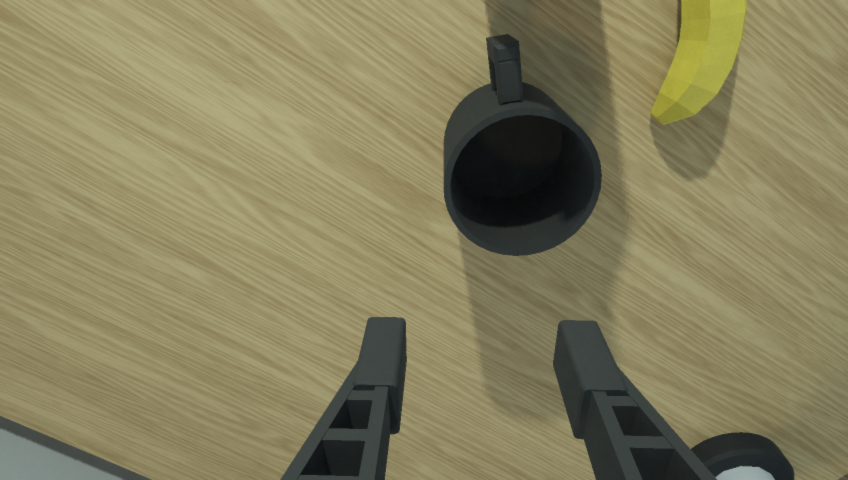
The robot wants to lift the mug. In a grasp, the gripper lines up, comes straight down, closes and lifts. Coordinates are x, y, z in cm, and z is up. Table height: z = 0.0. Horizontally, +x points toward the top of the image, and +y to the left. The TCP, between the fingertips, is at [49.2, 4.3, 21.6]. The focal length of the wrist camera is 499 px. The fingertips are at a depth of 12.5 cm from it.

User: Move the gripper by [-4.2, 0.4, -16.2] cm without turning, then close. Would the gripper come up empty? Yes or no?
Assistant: Yes
